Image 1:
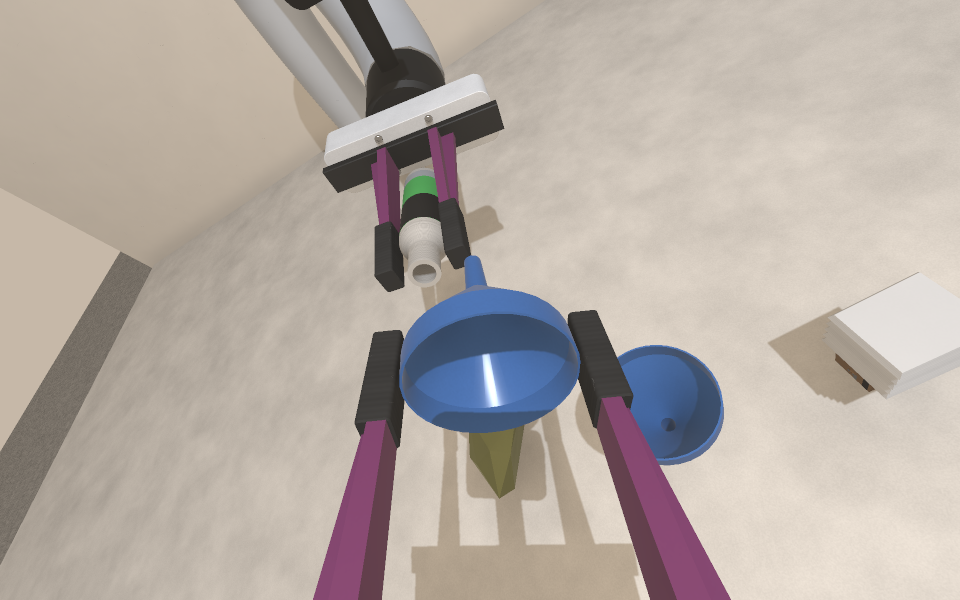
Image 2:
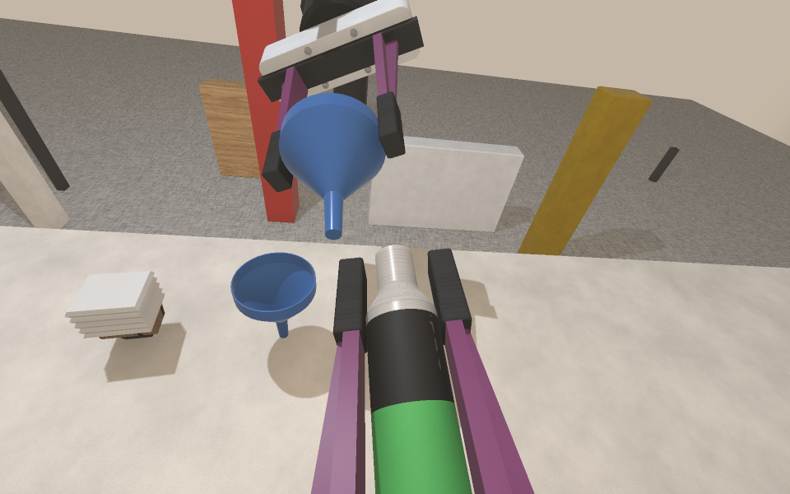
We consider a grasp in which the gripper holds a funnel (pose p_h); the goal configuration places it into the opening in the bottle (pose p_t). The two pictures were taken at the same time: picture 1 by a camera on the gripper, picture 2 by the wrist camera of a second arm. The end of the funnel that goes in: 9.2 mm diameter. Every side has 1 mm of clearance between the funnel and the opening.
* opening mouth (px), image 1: [424, 273]
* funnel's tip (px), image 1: [472, 262]
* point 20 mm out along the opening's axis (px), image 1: [424, 300]
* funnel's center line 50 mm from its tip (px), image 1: [485, 343]
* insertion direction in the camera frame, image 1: [-0.10, -0.62, 0.77]
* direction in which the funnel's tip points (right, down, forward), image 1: [-0.10, -0.62, 0.77]
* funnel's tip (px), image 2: [333, 234]
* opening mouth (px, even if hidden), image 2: [393, 256]
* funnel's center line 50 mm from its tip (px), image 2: [333, 160]
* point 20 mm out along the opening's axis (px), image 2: [389, 220]
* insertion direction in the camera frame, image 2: [0.10, 0.80, -0.59]
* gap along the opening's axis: 11.8 mm
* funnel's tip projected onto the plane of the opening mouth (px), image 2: [333, 256]
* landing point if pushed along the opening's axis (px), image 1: [470, 248]
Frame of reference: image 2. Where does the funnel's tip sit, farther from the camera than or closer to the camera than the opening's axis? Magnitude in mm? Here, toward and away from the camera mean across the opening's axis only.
closer, 2.3 mm
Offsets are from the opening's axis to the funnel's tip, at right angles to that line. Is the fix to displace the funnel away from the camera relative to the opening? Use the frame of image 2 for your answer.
Yes
